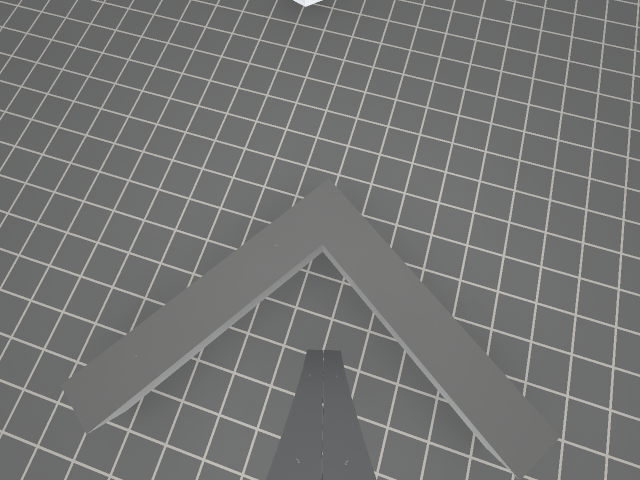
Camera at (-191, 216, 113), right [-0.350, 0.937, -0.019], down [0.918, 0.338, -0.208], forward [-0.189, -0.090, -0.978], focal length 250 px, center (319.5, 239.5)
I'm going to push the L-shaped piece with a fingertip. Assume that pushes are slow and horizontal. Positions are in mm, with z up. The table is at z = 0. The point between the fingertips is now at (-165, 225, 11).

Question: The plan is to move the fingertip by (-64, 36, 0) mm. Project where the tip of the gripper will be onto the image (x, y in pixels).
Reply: (459, 242)

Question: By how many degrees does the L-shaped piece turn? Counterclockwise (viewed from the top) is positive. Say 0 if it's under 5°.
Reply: 19

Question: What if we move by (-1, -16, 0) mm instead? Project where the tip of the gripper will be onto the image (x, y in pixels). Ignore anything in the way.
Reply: (285, 348)

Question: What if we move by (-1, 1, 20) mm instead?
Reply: (326, 386)
